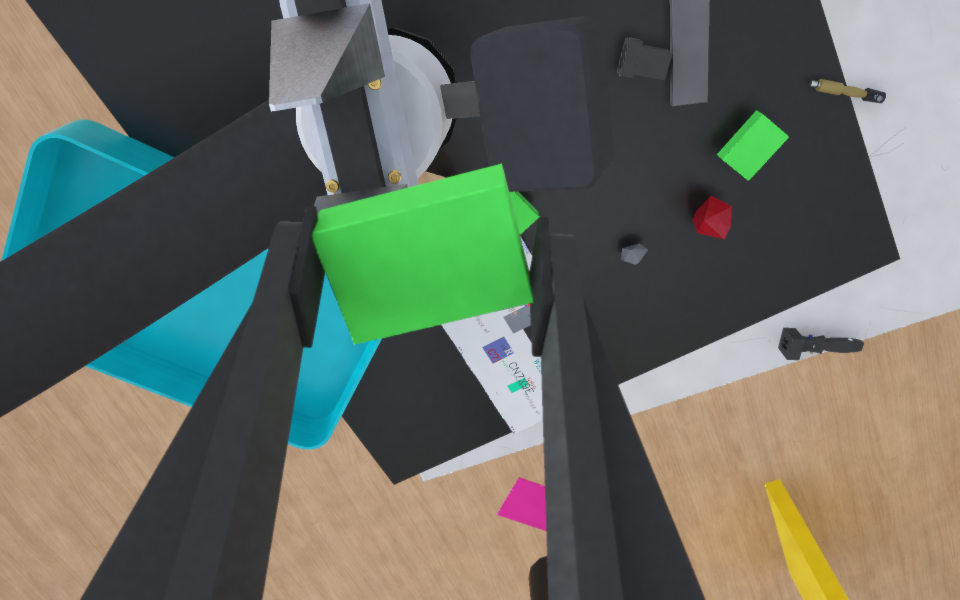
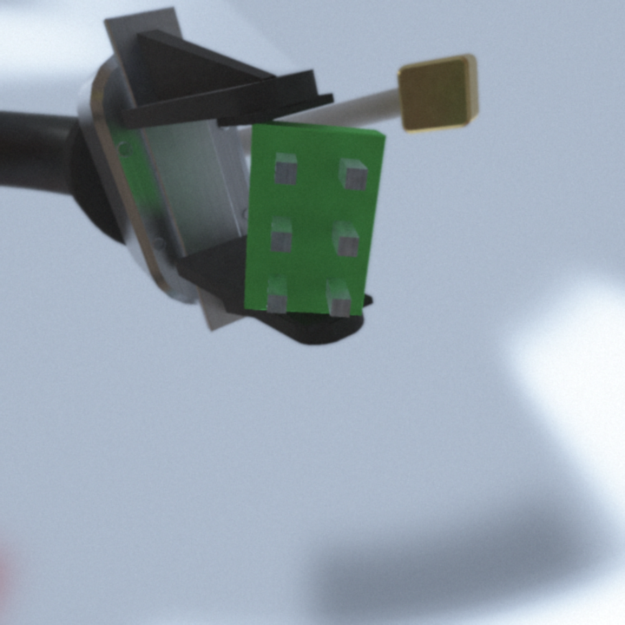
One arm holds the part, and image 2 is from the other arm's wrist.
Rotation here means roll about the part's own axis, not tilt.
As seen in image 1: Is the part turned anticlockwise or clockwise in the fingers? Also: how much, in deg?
Anticlockwise, 18°
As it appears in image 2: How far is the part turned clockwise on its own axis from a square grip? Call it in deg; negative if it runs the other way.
18
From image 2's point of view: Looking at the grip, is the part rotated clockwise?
Yes
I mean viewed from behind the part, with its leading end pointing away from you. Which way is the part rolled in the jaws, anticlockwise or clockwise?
Anticlockwise
